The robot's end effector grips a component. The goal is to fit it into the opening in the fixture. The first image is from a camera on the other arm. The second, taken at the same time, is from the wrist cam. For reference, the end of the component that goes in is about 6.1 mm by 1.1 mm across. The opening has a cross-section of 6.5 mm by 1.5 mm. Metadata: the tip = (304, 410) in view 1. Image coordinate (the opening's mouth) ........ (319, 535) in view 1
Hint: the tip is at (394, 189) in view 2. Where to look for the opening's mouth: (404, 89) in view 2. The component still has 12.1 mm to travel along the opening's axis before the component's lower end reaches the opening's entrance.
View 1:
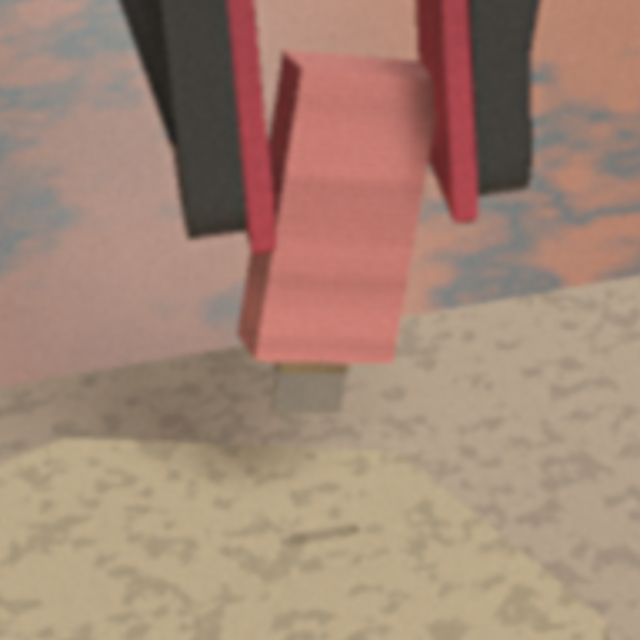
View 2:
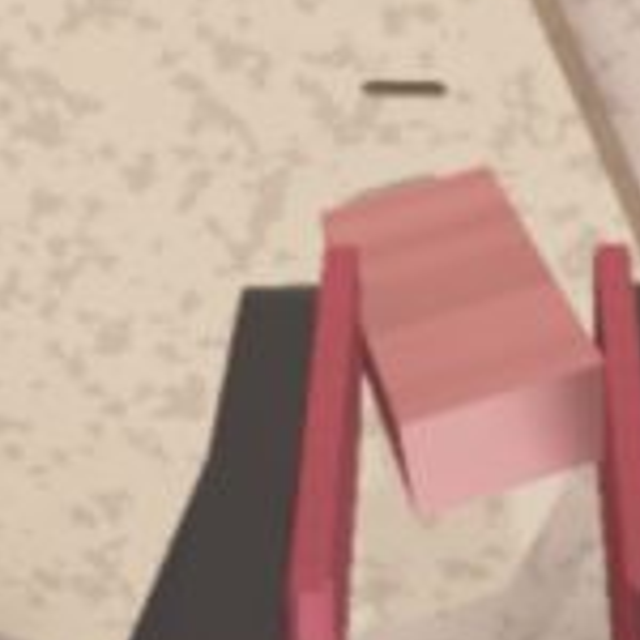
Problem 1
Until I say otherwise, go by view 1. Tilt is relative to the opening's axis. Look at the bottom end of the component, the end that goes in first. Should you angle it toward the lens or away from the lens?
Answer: away
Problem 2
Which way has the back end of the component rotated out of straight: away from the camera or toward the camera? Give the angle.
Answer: Away from the camera, 10°
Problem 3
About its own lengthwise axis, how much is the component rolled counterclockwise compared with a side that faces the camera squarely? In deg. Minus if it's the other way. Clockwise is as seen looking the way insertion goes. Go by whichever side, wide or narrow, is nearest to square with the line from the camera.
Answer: 20
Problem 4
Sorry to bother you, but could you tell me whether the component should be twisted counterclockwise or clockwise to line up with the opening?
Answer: Clockwise
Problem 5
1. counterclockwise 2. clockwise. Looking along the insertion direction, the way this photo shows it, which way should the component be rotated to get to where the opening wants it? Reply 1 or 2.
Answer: 2
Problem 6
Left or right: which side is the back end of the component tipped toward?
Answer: Right
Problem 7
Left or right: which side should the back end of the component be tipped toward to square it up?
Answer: Left
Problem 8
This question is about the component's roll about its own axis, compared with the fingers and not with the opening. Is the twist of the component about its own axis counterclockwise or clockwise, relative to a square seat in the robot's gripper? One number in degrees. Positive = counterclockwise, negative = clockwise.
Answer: 9
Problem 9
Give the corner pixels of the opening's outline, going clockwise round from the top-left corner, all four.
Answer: (280, 537), (356, 523), (359, 533), (282, 548)
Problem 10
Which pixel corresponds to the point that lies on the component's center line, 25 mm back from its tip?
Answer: (354, 113)
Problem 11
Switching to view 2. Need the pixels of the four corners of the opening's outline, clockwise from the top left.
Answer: (361, 80), (447, 82), (447, 99), (361, 97)
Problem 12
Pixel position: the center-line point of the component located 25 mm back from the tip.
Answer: (491, 397)
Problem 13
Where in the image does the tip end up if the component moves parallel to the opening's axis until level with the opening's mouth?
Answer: (404, 88)
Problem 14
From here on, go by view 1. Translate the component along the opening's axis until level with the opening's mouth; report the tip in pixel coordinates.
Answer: (319, 534)
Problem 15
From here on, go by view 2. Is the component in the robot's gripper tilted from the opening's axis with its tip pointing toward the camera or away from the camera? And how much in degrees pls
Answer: away, 11°
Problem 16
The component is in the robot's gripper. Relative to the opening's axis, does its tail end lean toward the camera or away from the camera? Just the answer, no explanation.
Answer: toward
